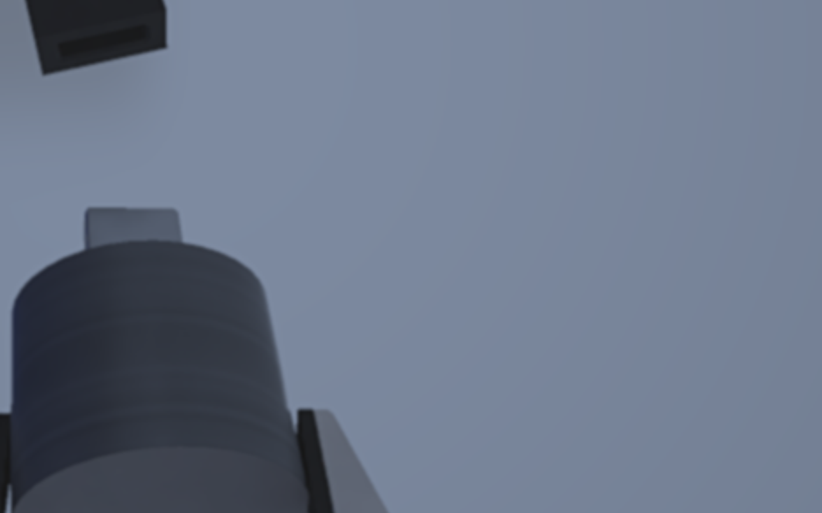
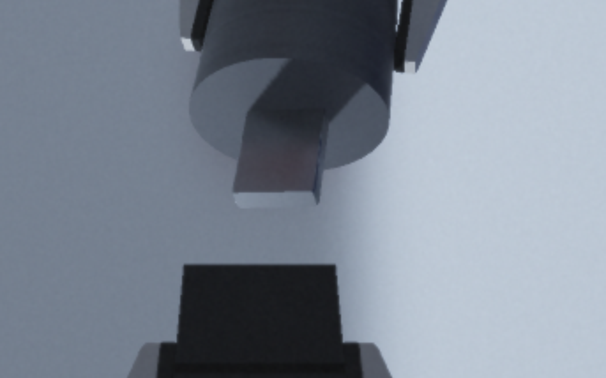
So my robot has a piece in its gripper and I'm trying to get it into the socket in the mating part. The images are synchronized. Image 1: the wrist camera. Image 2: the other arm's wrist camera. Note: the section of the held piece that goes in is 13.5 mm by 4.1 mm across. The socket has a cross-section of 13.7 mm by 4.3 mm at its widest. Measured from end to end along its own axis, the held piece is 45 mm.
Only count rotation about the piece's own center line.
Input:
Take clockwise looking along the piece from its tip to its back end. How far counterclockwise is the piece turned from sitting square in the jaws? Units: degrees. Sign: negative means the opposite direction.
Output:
+8

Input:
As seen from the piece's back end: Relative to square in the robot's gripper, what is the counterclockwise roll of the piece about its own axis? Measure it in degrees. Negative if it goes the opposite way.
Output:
-8

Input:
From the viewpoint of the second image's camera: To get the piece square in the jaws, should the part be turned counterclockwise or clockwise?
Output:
Clockwise

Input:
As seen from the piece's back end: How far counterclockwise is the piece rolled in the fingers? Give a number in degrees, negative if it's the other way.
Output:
-8
